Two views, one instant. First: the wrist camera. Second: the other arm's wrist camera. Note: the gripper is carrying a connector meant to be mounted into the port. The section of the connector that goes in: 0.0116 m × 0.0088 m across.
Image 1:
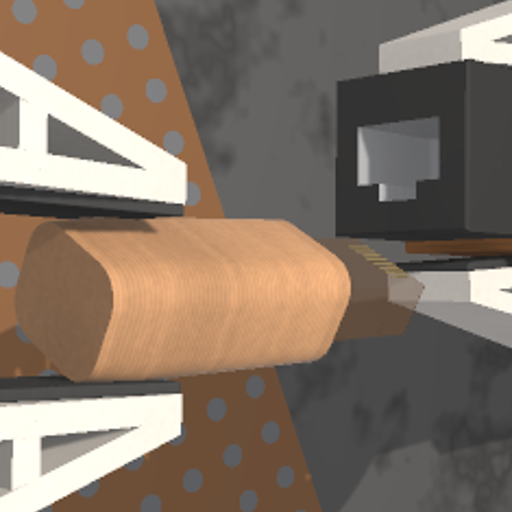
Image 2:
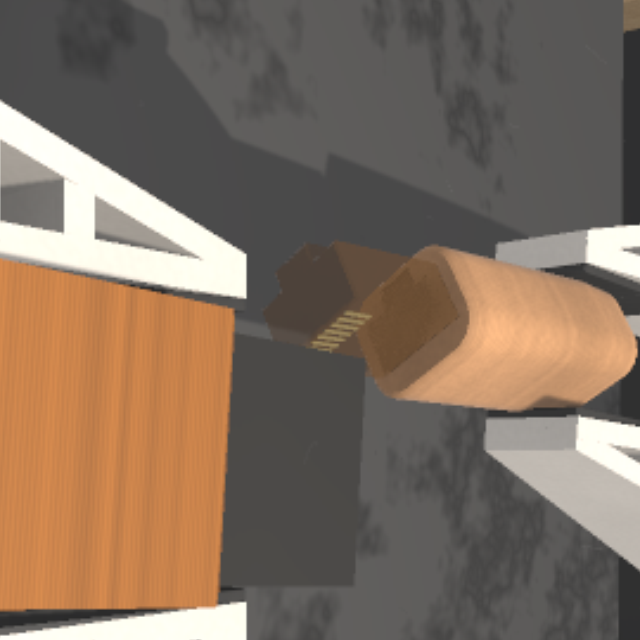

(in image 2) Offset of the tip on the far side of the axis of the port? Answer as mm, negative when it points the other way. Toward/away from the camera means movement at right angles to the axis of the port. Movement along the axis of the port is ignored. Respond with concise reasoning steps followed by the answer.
Image 2: tip at (306, 304), port at (283, 471)
Image 1: tip at (381, 285), port at (397, 152)
Let g be the gap along the axis, d the offset away from image 2's camera, and s the offset downward in image 2
s ≈ -15.9 mm
In image 2 it looks 0.7 mm out along the axis: 0.73 g - 0.68 d - 0.06 s = 0.7
In image 1 it looks -0.8 mm out along the axis: 0.62 g + 0.73 d + 0.27 s = -0.8
Solving: g = 2.3 mm, d = 2.8 mm
Final answer: +2.8

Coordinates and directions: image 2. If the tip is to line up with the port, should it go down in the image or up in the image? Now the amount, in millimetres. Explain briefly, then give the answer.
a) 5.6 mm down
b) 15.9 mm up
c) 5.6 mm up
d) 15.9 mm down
Tip at (306, 304), port at (283, 471)
Gap along the axis ≈ 2.3 mm
Pushed straight in, it lands at (289, 300)
Its miss has a component of 170.6 px up in the image
Scale that way ≈ 10.71 px/mm
Offset = 170.6 / 10.71 = 15.9 mm
Final answer: d

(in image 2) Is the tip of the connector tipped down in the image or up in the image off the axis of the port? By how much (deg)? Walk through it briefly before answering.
Tip at (306, 304)
30 mm back along its center line: (498, 337)
If it were straight, that would be at (497, 348)
The difference has a component of 11.0 px up in the image
At about 8.92 px/mm, that's 11.0 / 8.92 = 1.2 mm
Its tail end leans asin(1.2 / 30) = 2° that way, so its tip points down in the image
Final answer: Down, 2 degrees

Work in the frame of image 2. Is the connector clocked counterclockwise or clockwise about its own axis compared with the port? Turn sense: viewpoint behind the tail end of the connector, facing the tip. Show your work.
Across its tip, its midline runs from (292, 266) to (321, 342)
Matched to the port, that would run from (307, 258) to (305, 350)
So it's rolled about 30° clockwise
Final answer: Clockwise
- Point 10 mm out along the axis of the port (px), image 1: (343, 143)
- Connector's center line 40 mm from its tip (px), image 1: (118, 298)
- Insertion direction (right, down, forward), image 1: [0.71, 0.00, 0.70]
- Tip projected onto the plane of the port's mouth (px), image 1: (393, 285)
